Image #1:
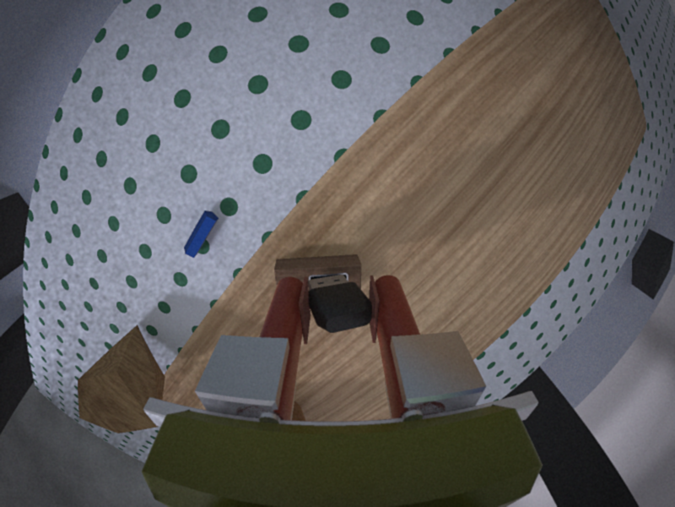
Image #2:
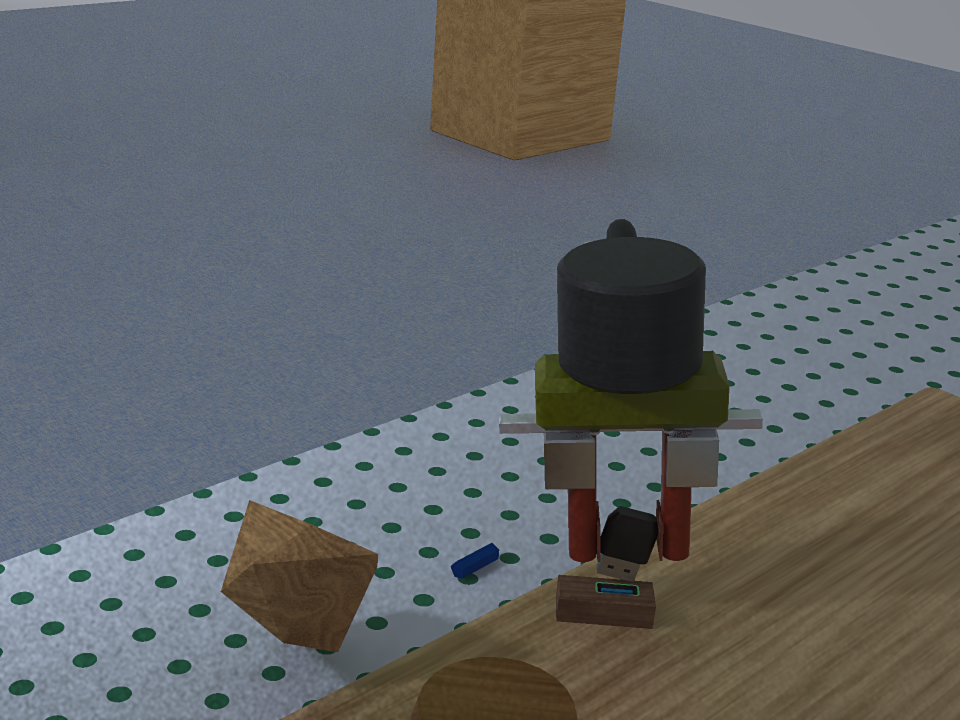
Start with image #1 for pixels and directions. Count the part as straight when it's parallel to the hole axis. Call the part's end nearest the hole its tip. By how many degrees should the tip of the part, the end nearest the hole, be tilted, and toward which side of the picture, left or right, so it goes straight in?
11° to the right

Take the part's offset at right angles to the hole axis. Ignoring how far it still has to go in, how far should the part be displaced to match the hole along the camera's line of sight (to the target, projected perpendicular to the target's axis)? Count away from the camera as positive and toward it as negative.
+3.3 mm

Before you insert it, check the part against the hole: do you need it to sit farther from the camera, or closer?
Farther

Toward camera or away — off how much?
3.3 mm toward the camera.

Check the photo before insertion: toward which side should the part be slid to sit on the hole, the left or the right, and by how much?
The right, 1.4 mm

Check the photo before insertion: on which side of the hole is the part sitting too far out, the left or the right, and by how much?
The left, 1.4 mm
